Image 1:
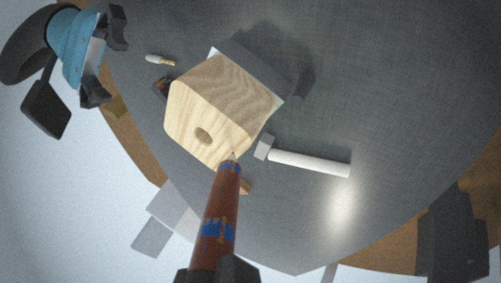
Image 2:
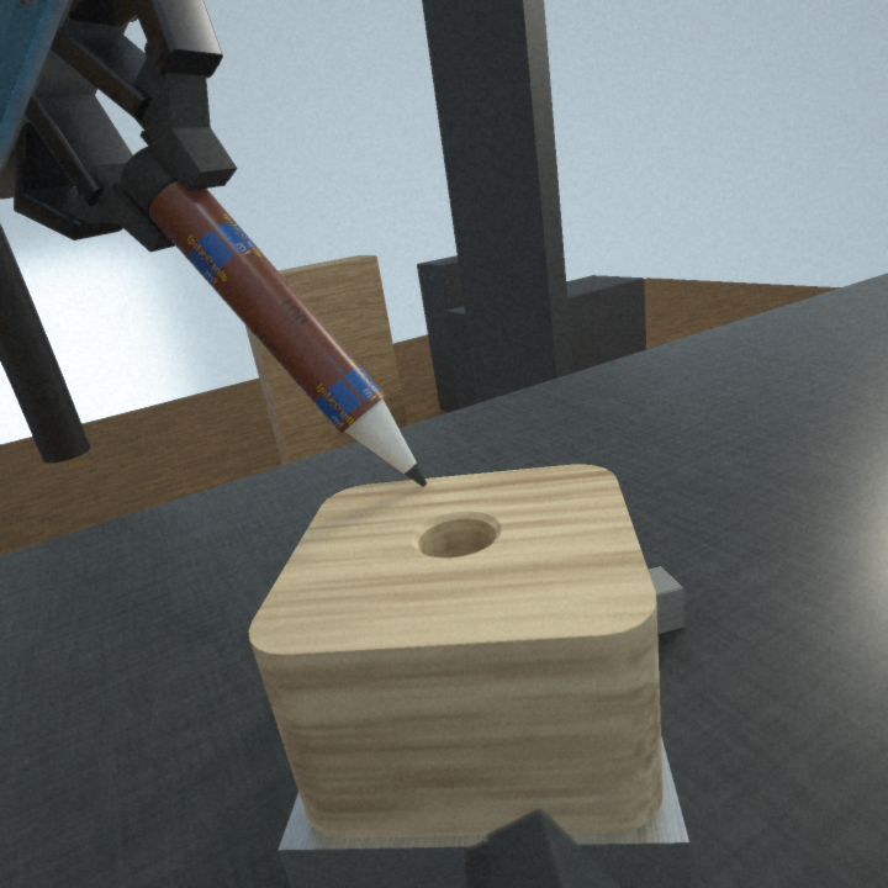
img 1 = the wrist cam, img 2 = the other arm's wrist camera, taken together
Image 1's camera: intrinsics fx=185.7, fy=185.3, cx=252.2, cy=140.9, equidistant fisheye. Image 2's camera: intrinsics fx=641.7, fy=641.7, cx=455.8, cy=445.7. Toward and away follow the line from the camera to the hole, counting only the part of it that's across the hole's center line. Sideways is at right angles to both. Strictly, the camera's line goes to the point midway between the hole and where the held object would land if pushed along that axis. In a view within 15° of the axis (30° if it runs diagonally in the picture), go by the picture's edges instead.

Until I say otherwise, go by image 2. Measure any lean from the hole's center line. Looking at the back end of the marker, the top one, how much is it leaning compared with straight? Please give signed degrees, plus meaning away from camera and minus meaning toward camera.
+15°
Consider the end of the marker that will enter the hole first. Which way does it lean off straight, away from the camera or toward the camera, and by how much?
Toward the camera, 15°
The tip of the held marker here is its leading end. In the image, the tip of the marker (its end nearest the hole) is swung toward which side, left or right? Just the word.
right
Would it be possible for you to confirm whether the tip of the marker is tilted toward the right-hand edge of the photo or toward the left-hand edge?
It is tilted toward the right-hand edge.
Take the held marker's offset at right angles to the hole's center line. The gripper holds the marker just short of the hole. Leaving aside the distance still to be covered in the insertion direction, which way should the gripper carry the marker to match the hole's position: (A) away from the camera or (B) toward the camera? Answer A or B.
B
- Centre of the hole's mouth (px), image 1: (202, 136)
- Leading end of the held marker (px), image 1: (233, 152)
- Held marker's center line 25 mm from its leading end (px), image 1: (229, 168)
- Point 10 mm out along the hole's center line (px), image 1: (195, 144)
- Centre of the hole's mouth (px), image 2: (456, 533)
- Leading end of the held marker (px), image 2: (425, 485)
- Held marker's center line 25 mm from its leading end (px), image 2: (370, 422)
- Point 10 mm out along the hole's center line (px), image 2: (450, 498)
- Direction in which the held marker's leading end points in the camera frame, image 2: [0.65, 0.75, 0.12]
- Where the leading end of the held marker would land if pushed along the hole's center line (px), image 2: (425, 487)
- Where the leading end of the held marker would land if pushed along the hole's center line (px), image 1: (233, 152)
